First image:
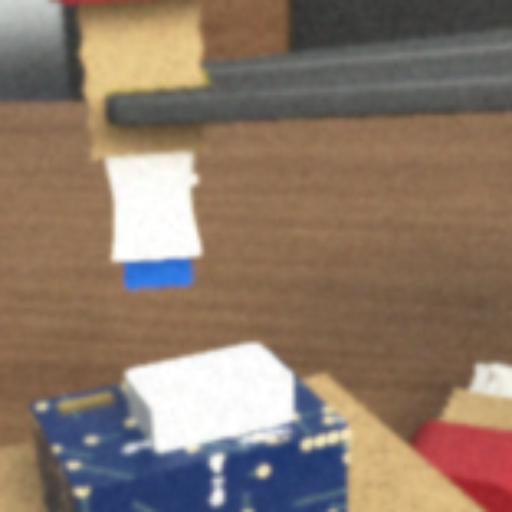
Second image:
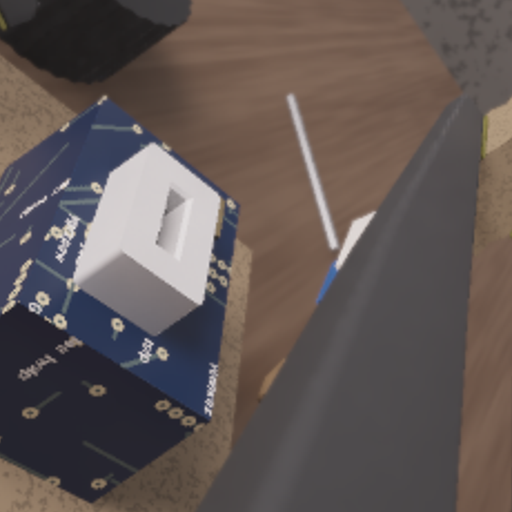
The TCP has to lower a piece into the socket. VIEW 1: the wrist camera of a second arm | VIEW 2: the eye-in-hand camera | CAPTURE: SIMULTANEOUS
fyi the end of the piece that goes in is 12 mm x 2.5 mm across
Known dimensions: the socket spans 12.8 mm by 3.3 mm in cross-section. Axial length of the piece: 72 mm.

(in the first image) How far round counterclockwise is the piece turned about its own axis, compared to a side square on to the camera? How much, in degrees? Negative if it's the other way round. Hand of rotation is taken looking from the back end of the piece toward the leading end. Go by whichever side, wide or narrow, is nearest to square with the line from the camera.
-1
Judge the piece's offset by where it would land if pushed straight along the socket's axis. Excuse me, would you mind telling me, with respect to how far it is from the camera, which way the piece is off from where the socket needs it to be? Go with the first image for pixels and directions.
Too far from the camera
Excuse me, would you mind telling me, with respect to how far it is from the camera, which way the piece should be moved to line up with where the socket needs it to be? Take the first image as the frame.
Nearer the camera
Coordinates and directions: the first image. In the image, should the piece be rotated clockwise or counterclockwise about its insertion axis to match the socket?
counterclockwise
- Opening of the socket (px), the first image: [207, 374]
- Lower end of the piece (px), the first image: [158, 284]
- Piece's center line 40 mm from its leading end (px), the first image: [142, 53]
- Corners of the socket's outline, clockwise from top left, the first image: [167, 378], [239, 362], [247, 370], [174, 386]
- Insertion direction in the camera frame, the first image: [0.06, 0.87, 0.49]
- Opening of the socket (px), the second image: [175, 219]
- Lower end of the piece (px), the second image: [328, 288]
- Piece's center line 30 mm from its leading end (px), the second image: [481, 181]
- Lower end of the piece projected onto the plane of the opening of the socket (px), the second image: [294, 312]
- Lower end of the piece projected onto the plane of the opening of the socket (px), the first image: [161, 319]
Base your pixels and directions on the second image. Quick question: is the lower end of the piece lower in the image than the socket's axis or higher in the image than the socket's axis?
Lower
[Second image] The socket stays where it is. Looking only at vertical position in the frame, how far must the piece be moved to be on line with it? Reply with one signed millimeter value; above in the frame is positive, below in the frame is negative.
+21.9 mm
